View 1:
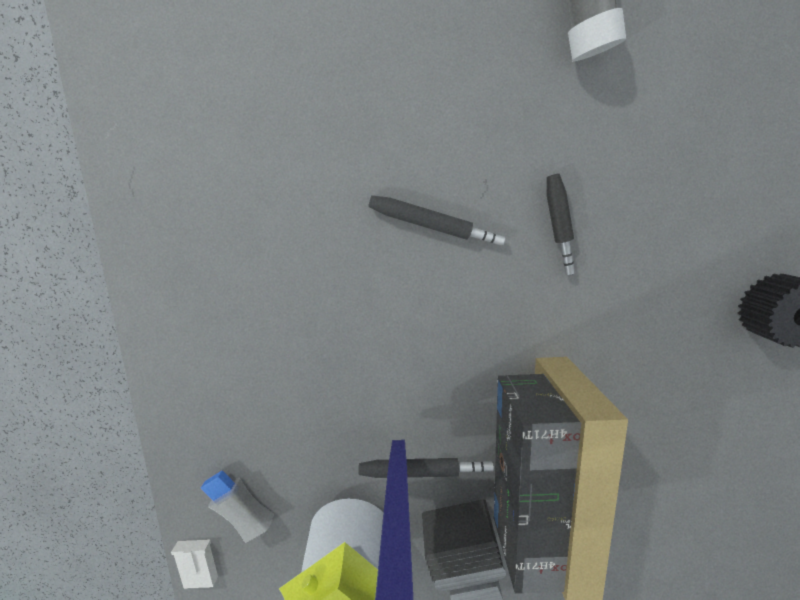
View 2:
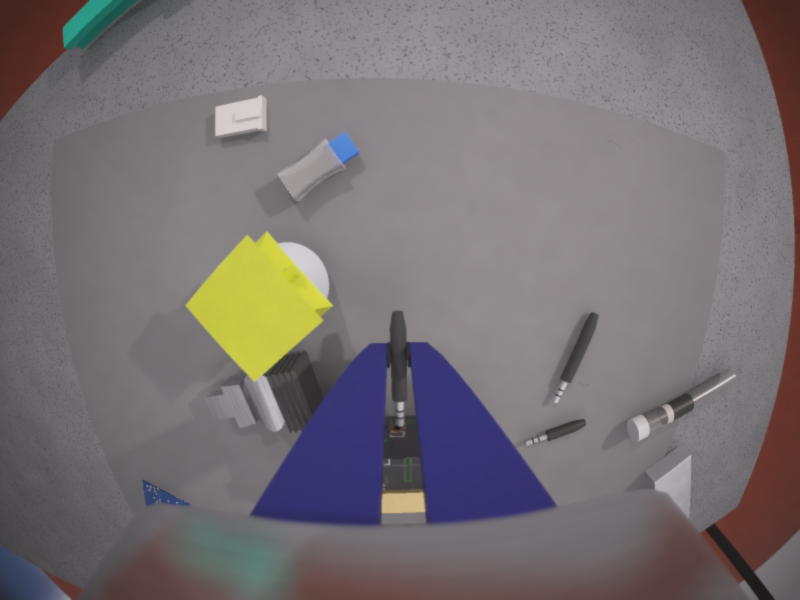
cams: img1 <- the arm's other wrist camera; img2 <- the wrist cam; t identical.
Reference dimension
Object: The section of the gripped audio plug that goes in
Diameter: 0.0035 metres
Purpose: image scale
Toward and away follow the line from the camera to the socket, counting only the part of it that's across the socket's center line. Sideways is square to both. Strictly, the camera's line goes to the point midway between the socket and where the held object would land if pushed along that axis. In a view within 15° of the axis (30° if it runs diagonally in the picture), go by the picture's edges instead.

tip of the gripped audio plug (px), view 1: (493, 466)
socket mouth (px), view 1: (502, 461)
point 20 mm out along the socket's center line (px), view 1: (452, 463)
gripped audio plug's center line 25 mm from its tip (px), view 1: (430, 467)
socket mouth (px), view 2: (396, 427)
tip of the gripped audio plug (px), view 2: (400, 425)
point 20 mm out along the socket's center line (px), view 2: (395, 391)
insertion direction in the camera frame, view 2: [0.02, 0.97, 0.26]
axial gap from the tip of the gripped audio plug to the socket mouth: 4.3 mm
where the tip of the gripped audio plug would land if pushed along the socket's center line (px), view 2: (400, 432)
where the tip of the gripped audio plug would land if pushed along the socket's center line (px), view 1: (504, 465)

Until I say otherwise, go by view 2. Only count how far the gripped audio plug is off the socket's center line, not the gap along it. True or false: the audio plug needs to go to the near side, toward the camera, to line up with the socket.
False
